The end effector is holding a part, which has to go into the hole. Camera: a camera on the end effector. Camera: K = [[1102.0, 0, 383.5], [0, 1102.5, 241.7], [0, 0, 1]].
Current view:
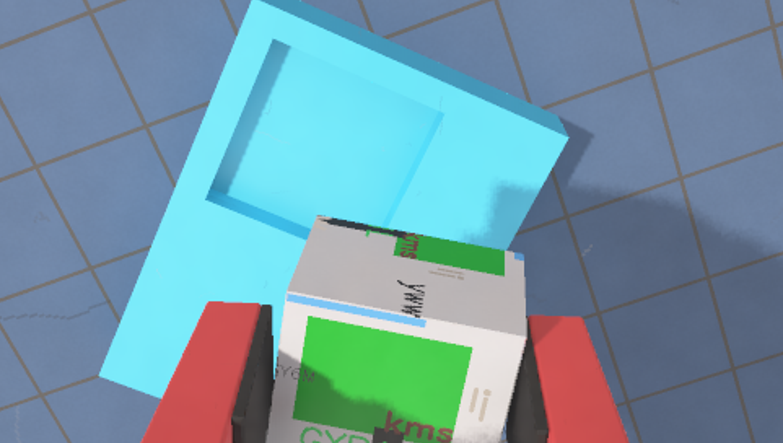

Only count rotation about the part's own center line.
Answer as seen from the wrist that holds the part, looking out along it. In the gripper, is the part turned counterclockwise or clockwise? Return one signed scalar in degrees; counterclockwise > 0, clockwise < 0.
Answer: -7
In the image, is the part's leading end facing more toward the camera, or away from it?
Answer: Away
